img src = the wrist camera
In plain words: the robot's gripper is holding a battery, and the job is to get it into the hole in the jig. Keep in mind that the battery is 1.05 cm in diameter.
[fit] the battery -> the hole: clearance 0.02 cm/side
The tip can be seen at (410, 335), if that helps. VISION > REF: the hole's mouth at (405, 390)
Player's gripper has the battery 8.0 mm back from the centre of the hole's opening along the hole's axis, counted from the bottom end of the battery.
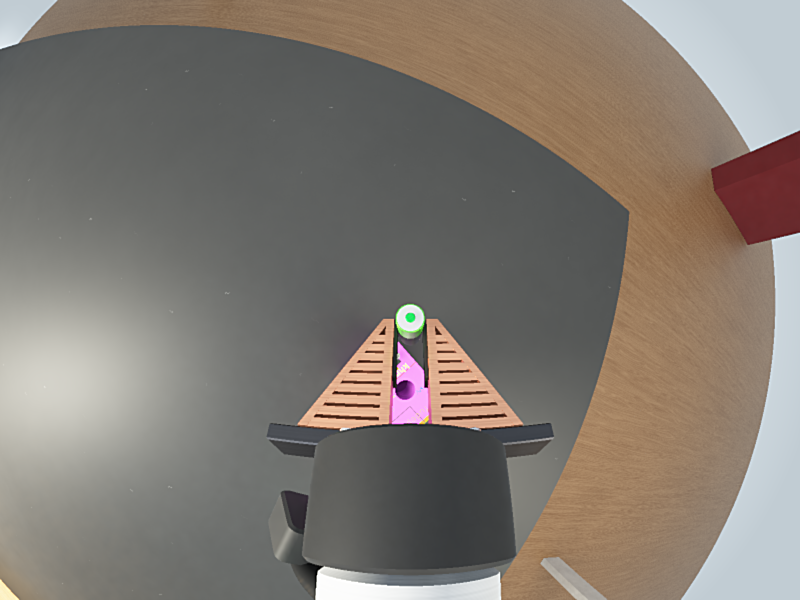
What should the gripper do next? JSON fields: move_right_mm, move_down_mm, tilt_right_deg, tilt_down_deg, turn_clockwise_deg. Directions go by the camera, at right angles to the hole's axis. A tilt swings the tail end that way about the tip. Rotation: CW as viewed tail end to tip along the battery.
{"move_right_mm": -1.0, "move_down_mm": 29.3, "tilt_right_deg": 12, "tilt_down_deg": 9, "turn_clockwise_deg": 0}
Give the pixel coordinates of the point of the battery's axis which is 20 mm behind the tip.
(410, 328)
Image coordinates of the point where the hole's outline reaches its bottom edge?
(405, 400)
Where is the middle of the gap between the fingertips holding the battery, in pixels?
(410, 325)
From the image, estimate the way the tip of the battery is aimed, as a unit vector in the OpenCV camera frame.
[0.03, 0.25, 0.97]
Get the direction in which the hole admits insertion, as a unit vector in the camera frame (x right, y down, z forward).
[-0.18, 0.08, 0.98]
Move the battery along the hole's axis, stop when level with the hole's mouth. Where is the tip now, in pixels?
(407, 334)
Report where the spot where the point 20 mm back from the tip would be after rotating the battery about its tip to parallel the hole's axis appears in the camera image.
(420, 336)
